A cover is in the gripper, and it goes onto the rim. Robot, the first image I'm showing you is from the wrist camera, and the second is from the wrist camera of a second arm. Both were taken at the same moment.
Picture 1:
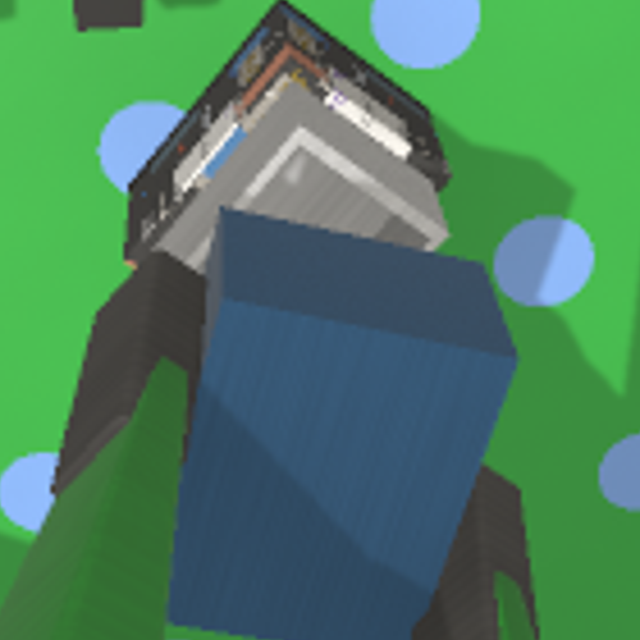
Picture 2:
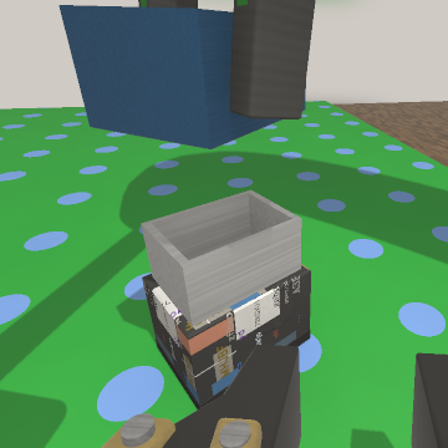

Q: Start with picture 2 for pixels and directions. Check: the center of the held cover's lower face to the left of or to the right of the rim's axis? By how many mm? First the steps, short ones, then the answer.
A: Leading end at (212, 118), rim at (223, 220)
Gap along the axis ≈ 31.5 mm
Pushed straight on, it lands at (223, 220)
Its miss has a component of 0.6 px to the left
Scale that way ≈ 3.4 px/mm
Offset = 0.6 / 3.4 = 0.2 mm
So: 0.2 mm left
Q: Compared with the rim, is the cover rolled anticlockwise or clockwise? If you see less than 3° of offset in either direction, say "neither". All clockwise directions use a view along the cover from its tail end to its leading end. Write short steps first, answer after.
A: Across its leading end, its midline runs from (163, 110) to (268, 126)
Matched to the rim, that would run from (184, 107) to (248, 131)
So it's rolled about 24° anticlockwise
So: anticlockwise
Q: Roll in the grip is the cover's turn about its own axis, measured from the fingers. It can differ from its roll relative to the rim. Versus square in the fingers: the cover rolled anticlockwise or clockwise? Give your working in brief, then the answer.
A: Across its leading end, its midline runs from (163, 110) to (268, 126)
Square in the fingers, that would run from (184, 107) to (248, 131)
So it's rolled about 24° anticlockwise
So: anticlockwise
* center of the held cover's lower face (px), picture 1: (308, 384)
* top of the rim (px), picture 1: (293, 275)
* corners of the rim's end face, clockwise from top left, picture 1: (300, 125), (449, 233), (288, 413), (139, 317)
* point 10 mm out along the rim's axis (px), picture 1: (297, 307)
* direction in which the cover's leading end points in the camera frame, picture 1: [-0.07, -0.43, 0.90]
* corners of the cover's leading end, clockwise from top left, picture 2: (90, 127), (213, 98), (305, 110), (211, 150)
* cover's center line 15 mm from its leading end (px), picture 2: (206, 57)
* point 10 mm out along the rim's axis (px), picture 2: (220, 191)
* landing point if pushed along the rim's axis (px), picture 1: (295, 275)
